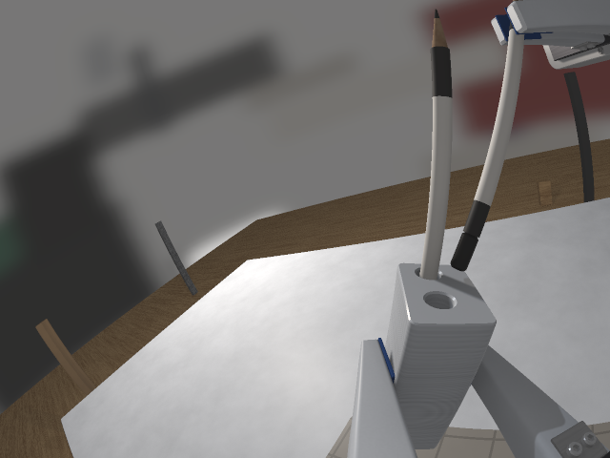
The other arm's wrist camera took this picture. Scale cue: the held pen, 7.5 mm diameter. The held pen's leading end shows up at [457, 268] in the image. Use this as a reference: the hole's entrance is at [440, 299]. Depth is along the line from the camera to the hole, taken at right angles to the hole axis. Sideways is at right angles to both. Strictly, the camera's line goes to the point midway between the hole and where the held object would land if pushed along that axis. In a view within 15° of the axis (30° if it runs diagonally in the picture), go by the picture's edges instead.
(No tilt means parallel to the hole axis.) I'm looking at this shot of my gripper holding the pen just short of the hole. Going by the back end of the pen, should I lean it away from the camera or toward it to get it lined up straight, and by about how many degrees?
Toward the camera, 13.9°

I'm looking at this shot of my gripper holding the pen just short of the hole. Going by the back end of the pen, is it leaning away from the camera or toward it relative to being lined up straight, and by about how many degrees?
Away from the camera, 13.9°

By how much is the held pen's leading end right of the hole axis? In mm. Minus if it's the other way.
3.9

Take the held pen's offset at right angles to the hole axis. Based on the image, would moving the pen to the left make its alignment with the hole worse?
No

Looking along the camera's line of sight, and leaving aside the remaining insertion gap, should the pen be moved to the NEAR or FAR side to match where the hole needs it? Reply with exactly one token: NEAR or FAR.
NEAR

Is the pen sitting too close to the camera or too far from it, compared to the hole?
Too far

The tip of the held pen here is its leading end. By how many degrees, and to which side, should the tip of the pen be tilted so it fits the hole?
12.8° to the right

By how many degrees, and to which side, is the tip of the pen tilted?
12.8° to the left
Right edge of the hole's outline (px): [455, 302]
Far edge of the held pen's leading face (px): [457, 267]
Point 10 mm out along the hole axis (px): [445, 273]
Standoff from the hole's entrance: 3.6 mm
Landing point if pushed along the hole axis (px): [455, 276]
